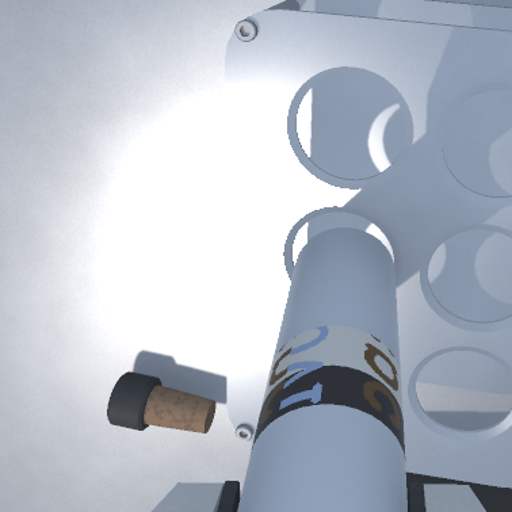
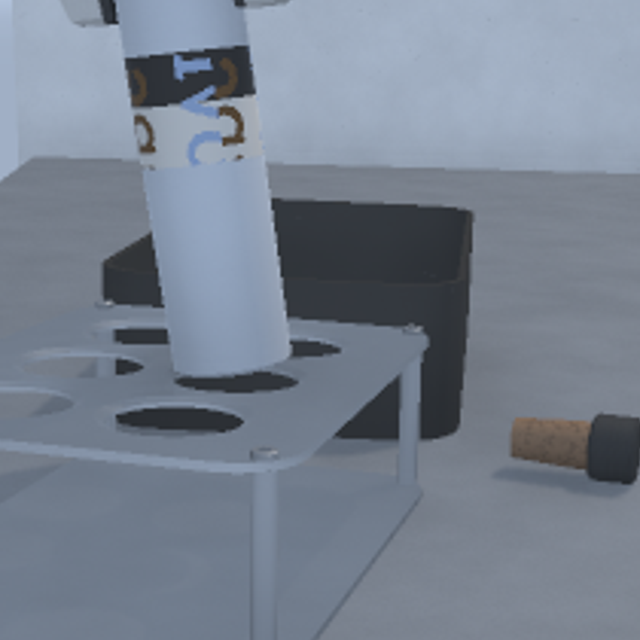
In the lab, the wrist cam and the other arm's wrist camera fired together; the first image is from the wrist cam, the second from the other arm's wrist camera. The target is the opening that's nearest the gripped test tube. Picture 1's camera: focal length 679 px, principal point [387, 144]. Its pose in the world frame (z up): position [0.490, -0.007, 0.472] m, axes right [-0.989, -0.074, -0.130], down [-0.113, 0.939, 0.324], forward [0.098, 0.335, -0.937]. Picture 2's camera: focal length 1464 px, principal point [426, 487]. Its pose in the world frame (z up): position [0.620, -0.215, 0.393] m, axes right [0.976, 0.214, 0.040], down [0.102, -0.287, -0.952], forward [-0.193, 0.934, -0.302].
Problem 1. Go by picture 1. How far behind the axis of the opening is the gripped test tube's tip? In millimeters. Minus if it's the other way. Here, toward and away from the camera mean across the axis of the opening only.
1
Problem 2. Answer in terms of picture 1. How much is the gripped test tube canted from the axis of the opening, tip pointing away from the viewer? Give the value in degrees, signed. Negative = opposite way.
3.4
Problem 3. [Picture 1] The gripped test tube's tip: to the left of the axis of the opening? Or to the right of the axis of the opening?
right
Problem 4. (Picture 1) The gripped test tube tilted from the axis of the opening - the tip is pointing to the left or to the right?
left
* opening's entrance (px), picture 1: [341, 261]
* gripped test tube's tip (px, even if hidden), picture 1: [345, 271]
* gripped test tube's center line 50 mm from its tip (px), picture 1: [333, 403]
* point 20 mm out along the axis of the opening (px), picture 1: [325, 303]
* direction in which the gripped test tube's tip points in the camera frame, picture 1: [-0.02, -0.32, 0.95]
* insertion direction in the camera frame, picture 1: [0.13, -0.32, 0.94]
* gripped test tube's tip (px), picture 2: [233, 365]
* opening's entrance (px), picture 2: [236, 375]
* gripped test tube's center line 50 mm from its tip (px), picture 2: [198, 131]
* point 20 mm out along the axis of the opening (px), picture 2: [236, 283]
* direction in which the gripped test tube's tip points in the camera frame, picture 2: [0.11, 0.95, 0.29]
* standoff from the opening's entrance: 2 mm
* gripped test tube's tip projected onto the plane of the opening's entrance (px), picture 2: [233, 373]
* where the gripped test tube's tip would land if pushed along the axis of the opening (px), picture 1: [346, 267]
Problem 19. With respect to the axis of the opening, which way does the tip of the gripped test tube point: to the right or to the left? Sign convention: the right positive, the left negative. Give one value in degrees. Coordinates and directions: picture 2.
8.3
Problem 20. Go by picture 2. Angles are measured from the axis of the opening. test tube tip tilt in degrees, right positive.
8.3
